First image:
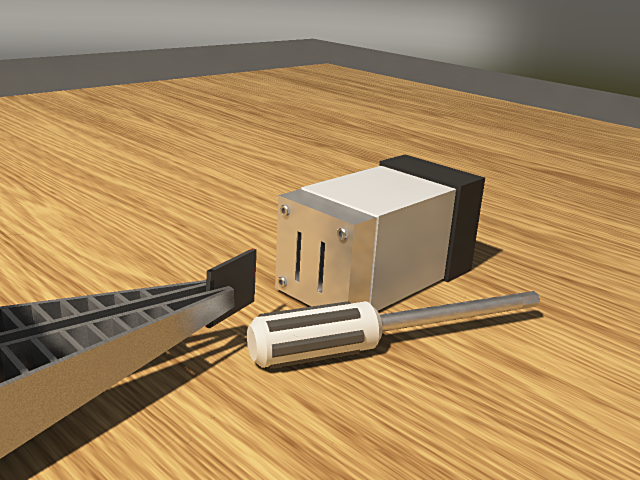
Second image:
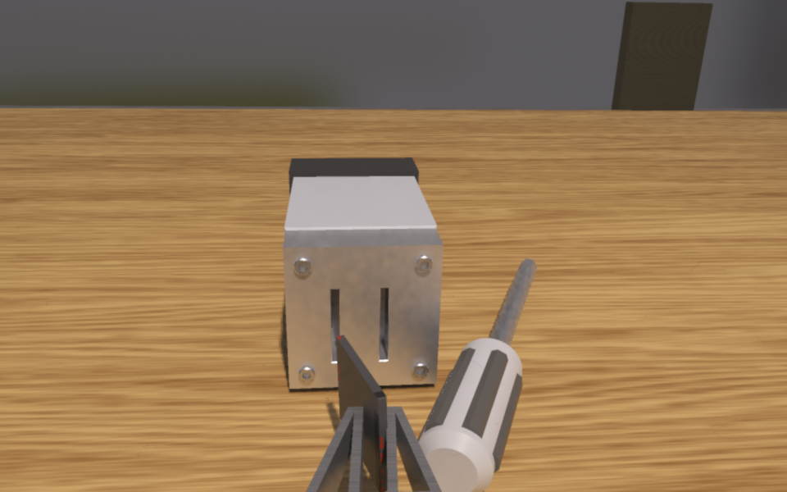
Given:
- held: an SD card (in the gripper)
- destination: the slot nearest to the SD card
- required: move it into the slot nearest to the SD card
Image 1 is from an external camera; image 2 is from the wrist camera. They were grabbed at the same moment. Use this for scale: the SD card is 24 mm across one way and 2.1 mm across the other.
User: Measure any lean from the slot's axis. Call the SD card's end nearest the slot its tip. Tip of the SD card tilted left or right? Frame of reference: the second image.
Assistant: Left
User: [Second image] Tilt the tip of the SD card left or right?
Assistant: Right
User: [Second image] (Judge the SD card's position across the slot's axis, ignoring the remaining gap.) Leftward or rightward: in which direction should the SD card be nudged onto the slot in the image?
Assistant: Leftward
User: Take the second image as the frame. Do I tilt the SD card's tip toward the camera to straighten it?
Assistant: Yes.
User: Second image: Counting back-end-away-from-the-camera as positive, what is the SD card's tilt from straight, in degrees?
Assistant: -3.4 degrees
